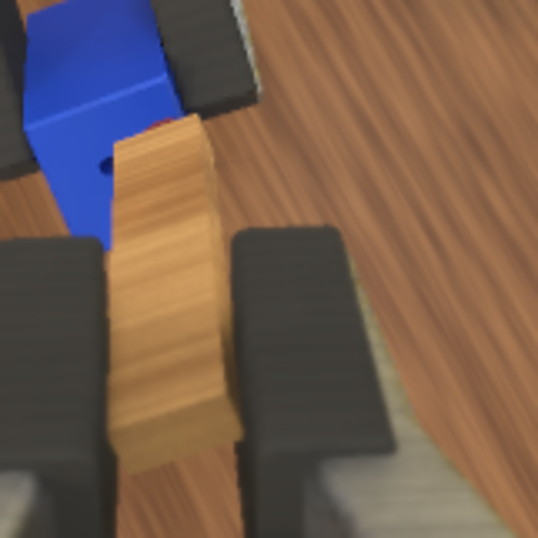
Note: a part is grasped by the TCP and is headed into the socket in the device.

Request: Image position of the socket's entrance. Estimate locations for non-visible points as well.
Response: (119, 163)
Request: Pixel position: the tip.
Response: (162, 125)
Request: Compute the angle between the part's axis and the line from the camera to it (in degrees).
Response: 24
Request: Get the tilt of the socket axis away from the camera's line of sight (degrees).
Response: 25
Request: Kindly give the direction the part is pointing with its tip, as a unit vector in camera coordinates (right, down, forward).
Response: [-0.02, -0.49, 0.87]
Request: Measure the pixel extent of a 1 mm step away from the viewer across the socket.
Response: 6.8
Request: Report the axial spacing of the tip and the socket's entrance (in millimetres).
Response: 2.2
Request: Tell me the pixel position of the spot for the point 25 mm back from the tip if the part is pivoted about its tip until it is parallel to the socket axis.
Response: (178, 210)
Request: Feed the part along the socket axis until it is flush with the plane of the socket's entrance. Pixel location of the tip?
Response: (161, 118)
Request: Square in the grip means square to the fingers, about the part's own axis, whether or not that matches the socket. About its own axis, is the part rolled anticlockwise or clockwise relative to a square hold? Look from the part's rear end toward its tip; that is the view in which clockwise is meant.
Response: Anticlockwise
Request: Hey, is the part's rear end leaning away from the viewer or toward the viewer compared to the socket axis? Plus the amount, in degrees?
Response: 1 deg away
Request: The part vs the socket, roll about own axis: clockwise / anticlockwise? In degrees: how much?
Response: 1 deg anticlockwise
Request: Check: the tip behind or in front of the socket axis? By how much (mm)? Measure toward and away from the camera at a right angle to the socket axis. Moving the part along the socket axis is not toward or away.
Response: 5.5 mm in front
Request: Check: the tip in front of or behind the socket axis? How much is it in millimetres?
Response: 5.5 mm in front
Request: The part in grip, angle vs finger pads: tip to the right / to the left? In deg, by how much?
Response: 0 deg
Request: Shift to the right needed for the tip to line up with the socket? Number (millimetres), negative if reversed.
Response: -6.3
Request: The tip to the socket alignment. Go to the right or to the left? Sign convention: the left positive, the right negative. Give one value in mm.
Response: 6.3
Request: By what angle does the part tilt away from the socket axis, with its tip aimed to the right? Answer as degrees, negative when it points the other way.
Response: 3
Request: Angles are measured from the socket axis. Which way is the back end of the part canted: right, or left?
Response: It's canted left.
